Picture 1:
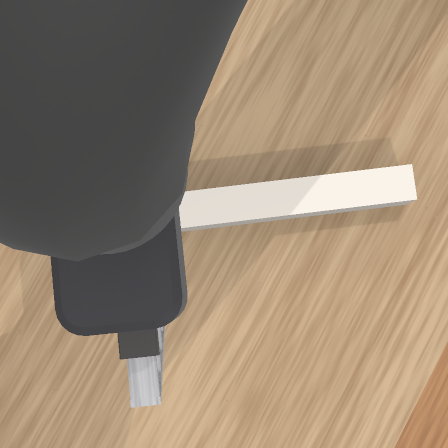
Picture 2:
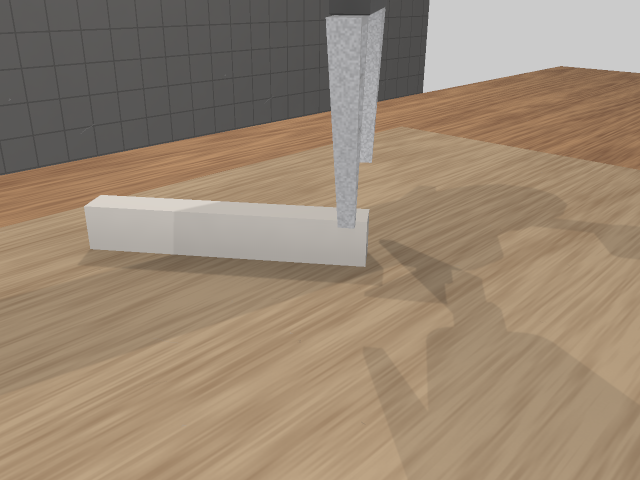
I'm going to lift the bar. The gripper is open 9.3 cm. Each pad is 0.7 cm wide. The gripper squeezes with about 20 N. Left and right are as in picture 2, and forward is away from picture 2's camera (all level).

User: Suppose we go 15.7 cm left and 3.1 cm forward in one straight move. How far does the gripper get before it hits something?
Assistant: All the way
